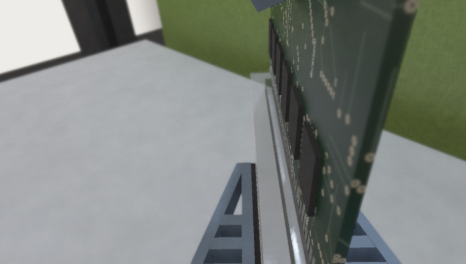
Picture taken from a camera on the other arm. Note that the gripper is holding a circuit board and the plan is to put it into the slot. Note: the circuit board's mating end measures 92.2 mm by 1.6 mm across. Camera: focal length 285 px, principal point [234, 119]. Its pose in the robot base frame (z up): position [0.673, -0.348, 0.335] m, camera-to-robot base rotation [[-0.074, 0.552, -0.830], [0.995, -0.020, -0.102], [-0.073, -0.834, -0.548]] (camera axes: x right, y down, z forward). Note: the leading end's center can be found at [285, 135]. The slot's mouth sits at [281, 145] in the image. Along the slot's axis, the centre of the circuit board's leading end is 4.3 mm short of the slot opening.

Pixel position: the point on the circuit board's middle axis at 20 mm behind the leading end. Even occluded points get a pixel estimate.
[289, 70]

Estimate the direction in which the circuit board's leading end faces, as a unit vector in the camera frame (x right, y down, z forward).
[0.05, 0.84, 0.54]

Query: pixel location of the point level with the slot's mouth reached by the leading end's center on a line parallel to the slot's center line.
[285, 146]

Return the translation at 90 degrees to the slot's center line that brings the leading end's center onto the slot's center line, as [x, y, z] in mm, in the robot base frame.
[-0.5, -1.0, 0.0]

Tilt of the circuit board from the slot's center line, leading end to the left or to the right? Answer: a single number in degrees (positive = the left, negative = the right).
0

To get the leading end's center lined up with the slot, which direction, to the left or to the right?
Left

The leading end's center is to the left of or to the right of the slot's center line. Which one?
Right

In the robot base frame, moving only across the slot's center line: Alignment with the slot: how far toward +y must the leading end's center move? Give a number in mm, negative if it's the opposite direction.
-1.0

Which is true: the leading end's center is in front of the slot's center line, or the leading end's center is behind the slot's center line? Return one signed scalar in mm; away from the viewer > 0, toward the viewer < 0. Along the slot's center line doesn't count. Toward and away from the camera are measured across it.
-0.4

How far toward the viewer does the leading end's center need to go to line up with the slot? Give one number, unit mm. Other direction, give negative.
-0.4

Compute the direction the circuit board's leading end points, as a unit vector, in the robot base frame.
[0.01, -0.02, -1.00]

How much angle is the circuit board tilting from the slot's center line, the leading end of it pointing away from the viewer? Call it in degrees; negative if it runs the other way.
0

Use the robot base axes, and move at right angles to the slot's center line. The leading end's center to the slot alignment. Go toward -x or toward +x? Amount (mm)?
0.5 mm -x

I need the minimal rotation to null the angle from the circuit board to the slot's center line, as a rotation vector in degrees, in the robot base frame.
[0, 0, 0]
